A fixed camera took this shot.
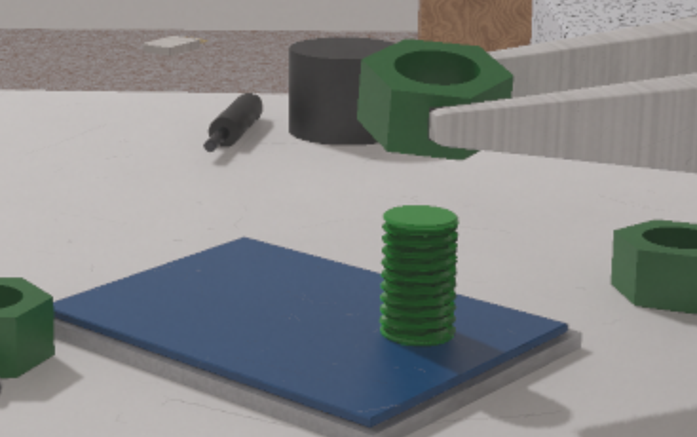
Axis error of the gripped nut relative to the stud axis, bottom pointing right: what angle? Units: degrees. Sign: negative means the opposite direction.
-3
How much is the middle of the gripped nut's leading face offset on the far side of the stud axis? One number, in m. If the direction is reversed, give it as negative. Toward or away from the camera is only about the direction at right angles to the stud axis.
-0.0059
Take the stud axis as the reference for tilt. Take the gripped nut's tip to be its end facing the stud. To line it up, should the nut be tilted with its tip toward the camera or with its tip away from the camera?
Tilt it 12° with its tip toward the camera.
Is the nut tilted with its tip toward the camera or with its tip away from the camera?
It's tilted 12° with its tip away from the camera.
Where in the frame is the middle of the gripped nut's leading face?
(430,128)
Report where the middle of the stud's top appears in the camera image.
(420,214)
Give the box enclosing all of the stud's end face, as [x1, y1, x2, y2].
[384, 204, 456, 225]
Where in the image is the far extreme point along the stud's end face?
(420,204)
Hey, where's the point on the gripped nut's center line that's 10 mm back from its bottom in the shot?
(435,83)
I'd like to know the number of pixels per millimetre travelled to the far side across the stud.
1.4
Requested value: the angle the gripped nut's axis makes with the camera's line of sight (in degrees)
64 degrees
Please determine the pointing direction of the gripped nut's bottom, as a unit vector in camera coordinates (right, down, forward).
[0.01, 0.90, 0.44]
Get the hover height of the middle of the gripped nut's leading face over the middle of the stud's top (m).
0.0199 m
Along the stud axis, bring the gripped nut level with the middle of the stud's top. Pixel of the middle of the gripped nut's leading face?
(428,223)
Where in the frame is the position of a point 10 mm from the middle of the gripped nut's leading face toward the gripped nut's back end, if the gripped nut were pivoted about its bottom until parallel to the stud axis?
(432,80)
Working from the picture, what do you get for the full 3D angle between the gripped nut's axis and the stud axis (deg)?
12 degrees
